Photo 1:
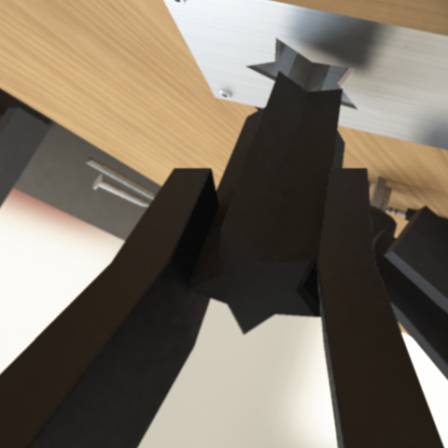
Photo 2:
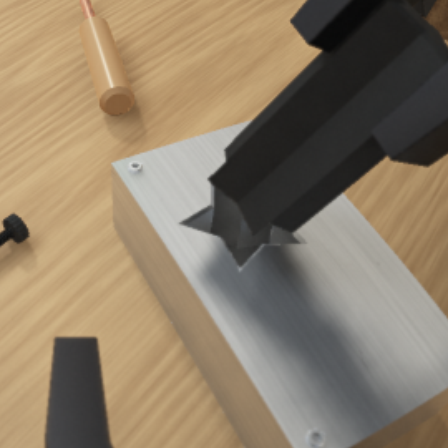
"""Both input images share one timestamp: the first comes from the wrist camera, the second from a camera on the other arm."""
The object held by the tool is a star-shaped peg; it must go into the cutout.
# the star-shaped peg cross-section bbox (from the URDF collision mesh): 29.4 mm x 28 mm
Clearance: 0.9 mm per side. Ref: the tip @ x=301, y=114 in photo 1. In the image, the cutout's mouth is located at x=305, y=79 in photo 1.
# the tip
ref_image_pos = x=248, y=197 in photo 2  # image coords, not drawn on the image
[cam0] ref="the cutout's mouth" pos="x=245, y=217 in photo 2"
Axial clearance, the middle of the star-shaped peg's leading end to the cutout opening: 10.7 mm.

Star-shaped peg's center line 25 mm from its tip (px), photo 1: x=288, y=165
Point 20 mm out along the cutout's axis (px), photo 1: x=283, y=137
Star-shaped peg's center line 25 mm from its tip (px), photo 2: x=313, y=138
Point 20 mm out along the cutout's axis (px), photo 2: x=255, y=165
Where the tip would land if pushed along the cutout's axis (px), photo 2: x=243, y=224
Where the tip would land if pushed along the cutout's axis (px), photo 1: x=312, y=84
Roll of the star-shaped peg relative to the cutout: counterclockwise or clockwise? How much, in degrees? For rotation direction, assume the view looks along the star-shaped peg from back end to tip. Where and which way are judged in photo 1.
3° counterclockwise
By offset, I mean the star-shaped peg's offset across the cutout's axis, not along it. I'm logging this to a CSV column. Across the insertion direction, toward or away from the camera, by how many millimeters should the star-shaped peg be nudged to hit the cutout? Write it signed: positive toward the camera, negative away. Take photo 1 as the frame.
1.2
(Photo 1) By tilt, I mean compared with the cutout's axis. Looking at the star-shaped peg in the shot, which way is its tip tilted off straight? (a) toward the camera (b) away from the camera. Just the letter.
b
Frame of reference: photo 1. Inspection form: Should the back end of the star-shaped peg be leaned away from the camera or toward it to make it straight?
The back end should be leaned 33° away from the camera.
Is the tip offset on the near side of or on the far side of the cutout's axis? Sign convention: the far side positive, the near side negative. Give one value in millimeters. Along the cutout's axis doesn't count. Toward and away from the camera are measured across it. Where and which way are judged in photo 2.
-2.6
